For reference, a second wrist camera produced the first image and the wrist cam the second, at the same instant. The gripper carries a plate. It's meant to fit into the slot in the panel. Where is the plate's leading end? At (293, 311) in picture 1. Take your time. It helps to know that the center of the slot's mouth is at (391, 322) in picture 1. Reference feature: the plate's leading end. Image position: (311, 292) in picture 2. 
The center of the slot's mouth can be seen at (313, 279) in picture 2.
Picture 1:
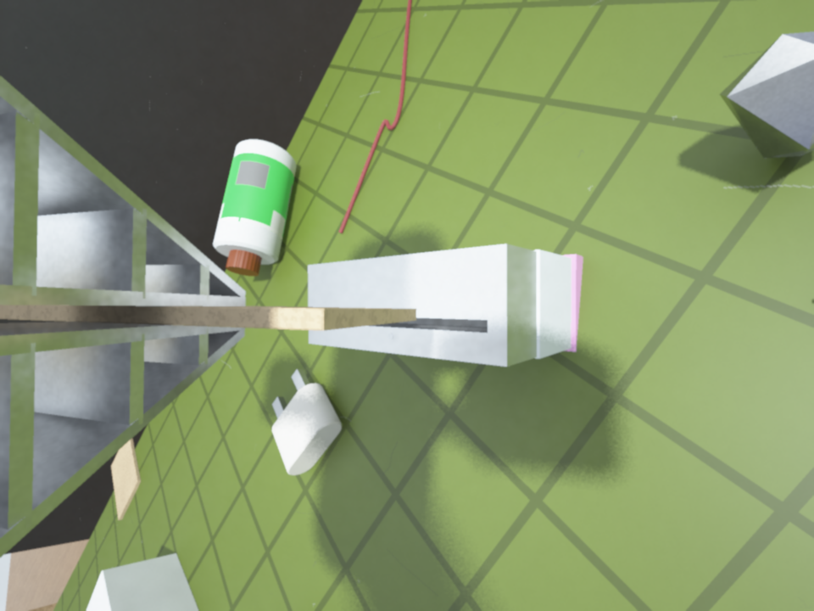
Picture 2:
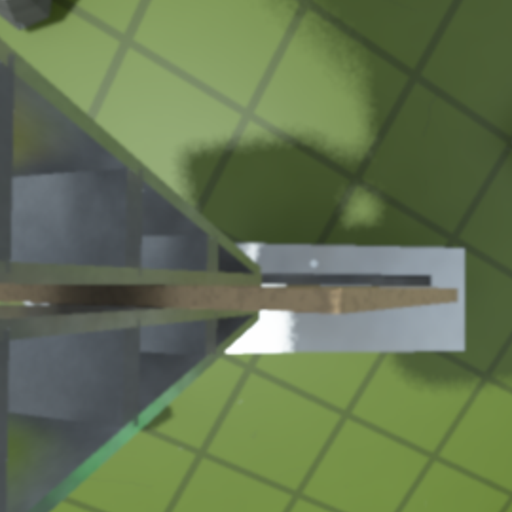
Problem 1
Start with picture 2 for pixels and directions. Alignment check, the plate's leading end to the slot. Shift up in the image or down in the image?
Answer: Up

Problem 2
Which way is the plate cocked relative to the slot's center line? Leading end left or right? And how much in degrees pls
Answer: Right, 23°

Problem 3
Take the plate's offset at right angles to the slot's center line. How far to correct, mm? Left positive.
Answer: 5.5 mm

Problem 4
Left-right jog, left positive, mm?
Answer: 5.5 mm

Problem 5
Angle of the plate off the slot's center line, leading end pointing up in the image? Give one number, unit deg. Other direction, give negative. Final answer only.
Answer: 1

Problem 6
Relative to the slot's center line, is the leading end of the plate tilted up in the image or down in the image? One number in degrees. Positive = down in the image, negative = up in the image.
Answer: -1

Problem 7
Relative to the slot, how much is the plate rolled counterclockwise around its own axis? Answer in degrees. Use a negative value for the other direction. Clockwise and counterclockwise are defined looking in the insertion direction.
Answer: -1
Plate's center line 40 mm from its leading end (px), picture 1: (147, 313)
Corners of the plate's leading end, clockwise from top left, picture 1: (191, 305), (416, 308), (415, 320), (191, 314)
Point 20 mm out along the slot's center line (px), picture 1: (341, 325)
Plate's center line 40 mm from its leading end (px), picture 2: (133, 294)
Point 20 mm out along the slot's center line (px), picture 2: (297, 275)
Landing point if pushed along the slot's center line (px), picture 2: (333, 293)
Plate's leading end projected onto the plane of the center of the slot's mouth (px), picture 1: (378, 309)
